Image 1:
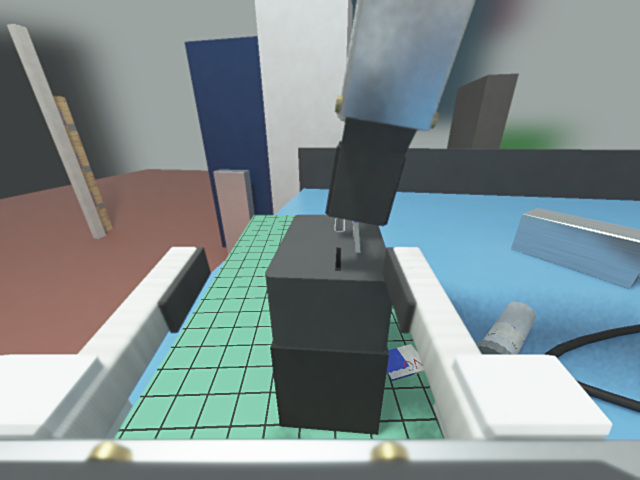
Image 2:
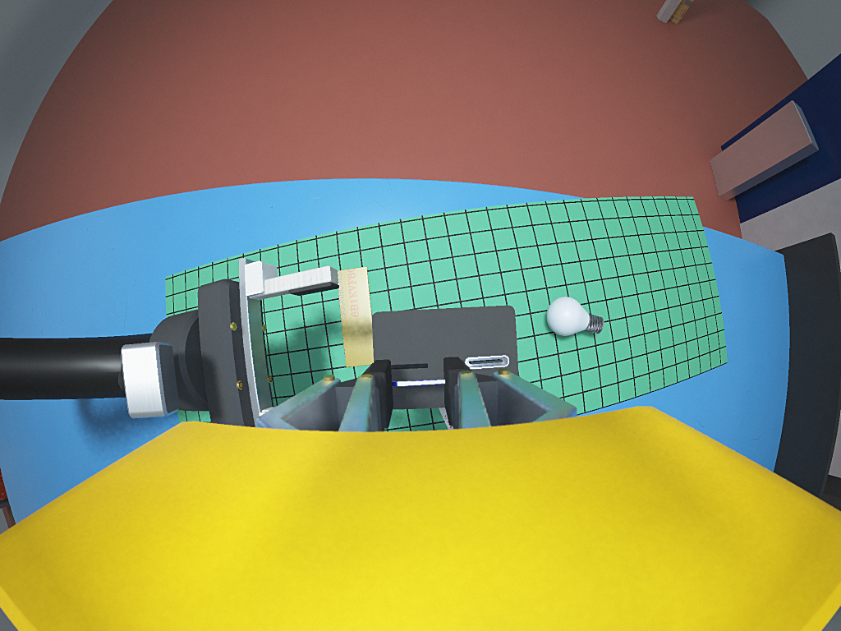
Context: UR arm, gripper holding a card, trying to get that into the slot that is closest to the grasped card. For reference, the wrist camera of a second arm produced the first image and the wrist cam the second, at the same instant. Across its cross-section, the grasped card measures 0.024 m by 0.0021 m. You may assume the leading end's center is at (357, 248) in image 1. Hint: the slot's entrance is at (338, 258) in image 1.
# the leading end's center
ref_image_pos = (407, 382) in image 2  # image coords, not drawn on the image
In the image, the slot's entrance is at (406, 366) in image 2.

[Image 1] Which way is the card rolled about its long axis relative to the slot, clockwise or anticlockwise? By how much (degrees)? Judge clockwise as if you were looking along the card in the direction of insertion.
1° clockwise
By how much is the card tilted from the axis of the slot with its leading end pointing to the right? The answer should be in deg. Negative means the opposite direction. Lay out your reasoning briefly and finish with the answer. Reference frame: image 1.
Leading end at (357, 248)
10 mm back along its center line: (355, 227)
If it were straight, that would be at (358, 229)
The difference has a component of 2.3 px to the left
At about 2.11 px/mm, that's 2.3 / 2.11 = 1.1 mm
Its tail end leans asin(1.1 / 10) = 6° that way, so its leading end points to the right
=> 6
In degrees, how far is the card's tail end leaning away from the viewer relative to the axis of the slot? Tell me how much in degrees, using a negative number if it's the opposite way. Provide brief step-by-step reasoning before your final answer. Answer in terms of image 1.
If it were straight, the card would be seen about 64° from end-on
It's seen about 80° from end-on
Its tail end leans 80 - 64 = 16° away from the viewer, so its leading end points toward the viewer
=> 16
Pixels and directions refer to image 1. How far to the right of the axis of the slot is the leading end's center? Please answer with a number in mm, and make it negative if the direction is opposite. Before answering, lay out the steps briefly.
Leading end at (357, 248), slot at (338, 258)
Gap along the axis ≈ 5.7 mm
Pushed straight in, it lands at (356, 258)
Its miss has a component of 18.0 px to the right
Scale that way ≈ 2.02 px/mm
Offset = 18.0 / 2.02 = 8.9 mm
=> 8.9
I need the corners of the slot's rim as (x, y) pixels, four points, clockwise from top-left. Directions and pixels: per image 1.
(336, 247), (341, 247), (340, 270), (335, 270)
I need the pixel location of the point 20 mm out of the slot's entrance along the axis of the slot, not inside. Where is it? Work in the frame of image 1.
(339, 220)
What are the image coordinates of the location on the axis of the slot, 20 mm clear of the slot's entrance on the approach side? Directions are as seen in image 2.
(404, 369)
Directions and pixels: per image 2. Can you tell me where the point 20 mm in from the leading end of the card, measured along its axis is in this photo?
(415, 382)
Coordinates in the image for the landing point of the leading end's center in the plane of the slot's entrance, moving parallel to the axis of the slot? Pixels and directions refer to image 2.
(407, 381)
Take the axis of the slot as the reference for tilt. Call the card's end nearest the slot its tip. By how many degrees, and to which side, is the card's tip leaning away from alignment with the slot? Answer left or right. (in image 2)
16 degrees, left
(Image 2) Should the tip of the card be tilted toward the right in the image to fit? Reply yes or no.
yes
